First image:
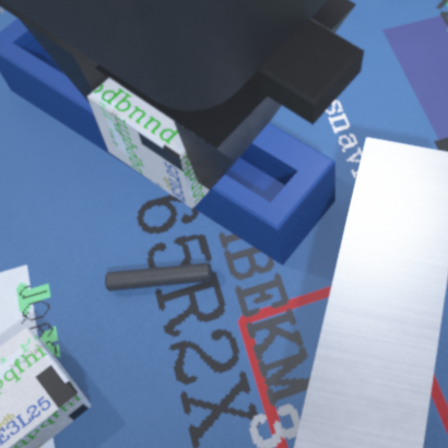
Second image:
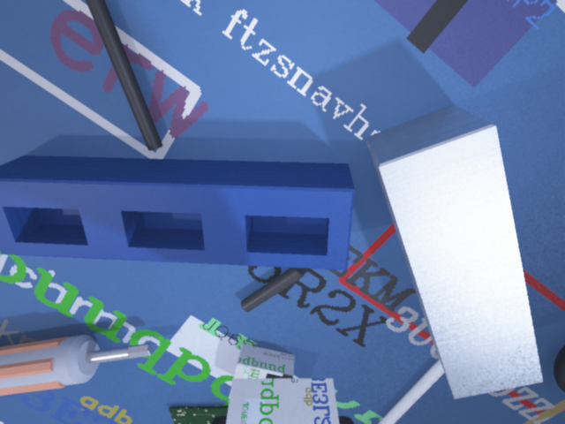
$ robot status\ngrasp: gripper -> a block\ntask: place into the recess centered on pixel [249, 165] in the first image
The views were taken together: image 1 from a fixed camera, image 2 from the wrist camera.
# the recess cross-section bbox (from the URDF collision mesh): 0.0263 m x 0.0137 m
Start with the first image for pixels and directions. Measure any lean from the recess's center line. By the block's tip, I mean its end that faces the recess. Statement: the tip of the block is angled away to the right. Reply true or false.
false

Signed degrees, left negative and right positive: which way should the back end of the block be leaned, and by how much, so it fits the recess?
-3°

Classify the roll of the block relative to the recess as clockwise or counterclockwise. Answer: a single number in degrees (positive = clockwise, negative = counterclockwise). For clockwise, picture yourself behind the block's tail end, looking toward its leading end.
0

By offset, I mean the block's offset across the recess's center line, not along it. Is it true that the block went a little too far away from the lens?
No

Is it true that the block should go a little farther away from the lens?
Yes

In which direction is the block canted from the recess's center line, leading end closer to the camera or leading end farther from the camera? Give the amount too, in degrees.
farther, 4°

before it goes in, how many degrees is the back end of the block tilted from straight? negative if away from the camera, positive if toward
+4°

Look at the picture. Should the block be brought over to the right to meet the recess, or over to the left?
right

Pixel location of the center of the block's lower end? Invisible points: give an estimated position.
(168, 162)

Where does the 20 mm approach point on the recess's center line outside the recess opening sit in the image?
(242, 125)

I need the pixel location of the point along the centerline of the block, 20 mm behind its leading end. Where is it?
(156, 115)

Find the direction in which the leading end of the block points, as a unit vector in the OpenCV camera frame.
[-0.11, 0.47, 0.87]

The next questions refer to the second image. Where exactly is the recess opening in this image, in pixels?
(286, 235)

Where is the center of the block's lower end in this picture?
(282, 393)

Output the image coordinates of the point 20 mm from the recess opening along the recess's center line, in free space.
(281, 272)

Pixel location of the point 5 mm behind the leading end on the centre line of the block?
(282, 411)

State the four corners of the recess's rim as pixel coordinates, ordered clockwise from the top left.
(244, 215), (329, 218), (327, 255), (246, 252)

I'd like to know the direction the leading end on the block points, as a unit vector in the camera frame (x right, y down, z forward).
[0.00, -0.44, 0.90]

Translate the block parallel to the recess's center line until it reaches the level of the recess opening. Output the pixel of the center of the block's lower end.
(290, 303)

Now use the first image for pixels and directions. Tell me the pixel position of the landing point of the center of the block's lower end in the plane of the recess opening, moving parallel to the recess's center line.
(193, 233)

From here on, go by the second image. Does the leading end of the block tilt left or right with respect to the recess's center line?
left
